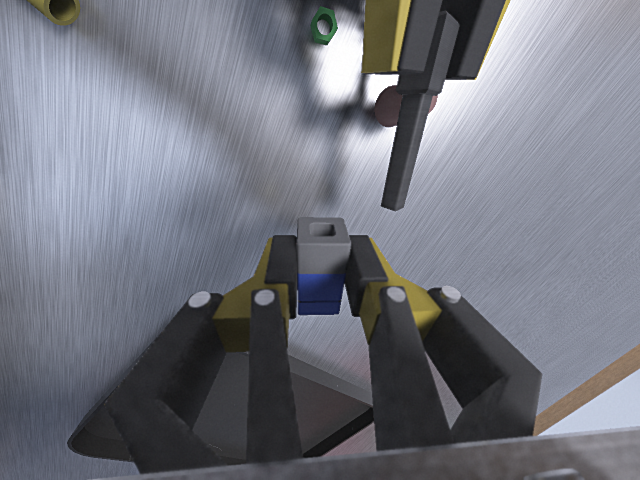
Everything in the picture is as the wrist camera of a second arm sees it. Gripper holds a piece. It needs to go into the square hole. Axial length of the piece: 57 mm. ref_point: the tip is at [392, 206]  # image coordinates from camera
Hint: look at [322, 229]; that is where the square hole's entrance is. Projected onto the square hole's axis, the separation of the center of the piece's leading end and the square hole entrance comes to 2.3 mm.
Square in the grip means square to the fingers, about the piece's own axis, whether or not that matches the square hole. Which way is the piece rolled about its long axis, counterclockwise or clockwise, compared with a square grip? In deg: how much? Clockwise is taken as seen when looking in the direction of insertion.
20.9 deg counterclockwise

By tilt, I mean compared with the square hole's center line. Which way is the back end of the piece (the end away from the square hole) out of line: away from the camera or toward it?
Away from the camera

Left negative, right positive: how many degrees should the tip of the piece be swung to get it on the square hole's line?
-1.7°

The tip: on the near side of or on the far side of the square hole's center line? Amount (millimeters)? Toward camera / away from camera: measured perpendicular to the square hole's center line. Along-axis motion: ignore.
22.8 mm to the far side

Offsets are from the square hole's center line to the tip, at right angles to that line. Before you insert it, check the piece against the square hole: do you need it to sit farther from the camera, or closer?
Closer

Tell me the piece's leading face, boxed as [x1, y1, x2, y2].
[379, 202, 404, 212]

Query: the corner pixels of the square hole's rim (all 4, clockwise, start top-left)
[310, 222], [333, 223], [335, 236], [310, 235]

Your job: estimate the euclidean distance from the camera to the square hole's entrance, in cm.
7.6 cm

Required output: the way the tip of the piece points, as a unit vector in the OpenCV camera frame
[-0.04, 0.86, 0.51]

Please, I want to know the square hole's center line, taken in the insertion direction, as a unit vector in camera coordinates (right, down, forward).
[-0.05, 0.82, 0.58]

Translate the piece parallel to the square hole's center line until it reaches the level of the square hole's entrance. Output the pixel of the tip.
[390, 211]

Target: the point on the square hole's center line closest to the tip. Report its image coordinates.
[322, 223]
